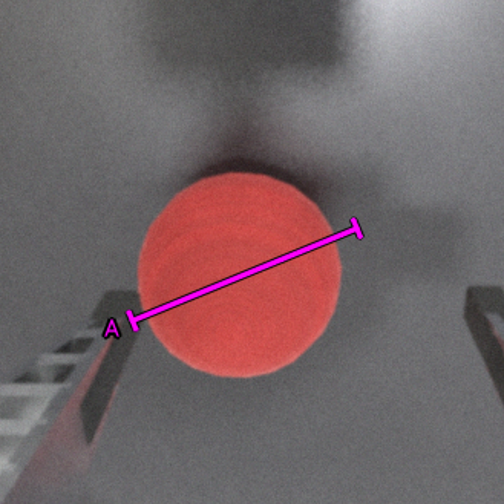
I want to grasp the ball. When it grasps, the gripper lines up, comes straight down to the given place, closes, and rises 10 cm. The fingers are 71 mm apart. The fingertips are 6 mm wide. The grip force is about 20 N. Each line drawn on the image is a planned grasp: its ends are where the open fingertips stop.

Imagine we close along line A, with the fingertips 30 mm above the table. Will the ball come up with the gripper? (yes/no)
yes
